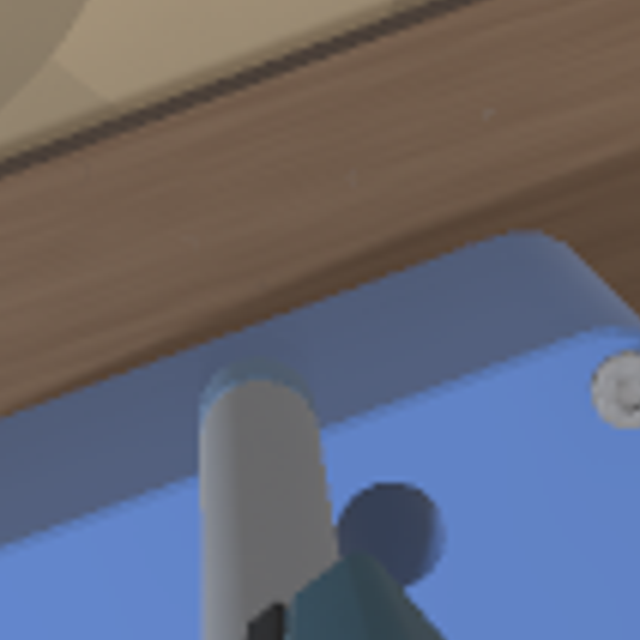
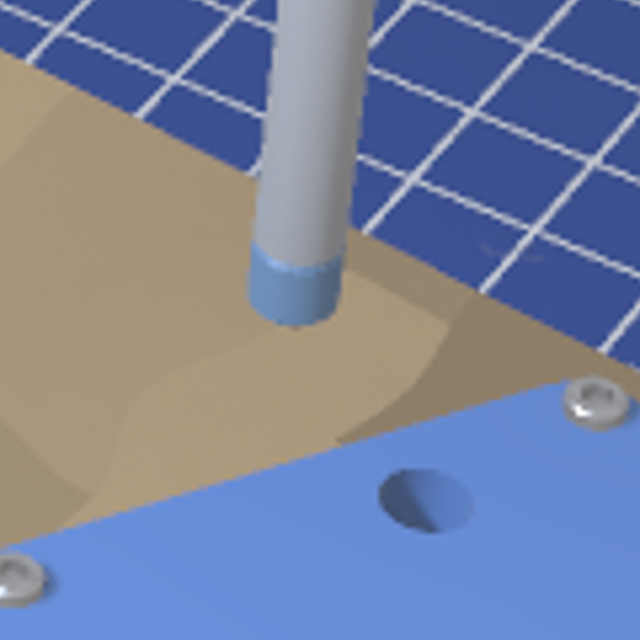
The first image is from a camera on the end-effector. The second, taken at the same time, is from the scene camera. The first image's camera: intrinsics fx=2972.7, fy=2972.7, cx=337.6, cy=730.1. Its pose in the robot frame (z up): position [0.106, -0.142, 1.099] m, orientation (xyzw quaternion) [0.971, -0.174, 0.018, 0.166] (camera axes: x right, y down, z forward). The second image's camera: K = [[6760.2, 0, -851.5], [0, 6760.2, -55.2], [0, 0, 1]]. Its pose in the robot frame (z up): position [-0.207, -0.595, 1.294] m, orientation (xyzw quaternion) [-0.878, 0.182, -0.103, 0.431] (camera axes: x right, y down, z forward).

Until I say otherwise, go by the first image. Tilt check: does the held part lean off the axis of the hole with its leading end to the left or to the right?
Right
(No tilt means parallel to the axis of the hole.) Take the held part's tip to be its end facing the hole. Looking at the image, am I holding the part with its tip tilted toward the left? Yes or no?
No
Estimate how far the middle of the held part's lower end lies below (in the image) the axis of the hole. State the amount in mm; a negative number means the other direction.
-13.8
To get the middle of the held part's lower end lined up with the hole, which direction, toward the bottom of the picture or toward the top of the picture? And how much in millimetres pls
13.8 mm down
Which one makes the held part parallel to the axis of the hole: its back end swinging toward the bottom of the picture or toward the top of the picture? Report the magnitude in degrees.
2 degrees up
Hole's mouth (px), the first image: (390,536)
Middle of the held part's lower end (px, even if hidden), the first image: (257,410)
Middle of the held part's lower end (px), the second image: (292,303)
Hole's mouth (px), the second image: (426,500)
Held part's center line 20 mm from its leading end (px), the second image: (310,144)
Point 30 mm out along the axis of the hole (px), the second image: (471,259)
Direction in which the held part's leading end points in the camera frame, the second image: [0.02, 0.78, 0.63]
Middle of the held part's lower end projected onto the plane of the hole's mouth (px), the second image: (274,409)
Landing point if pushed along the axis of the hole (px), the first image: (246,374)
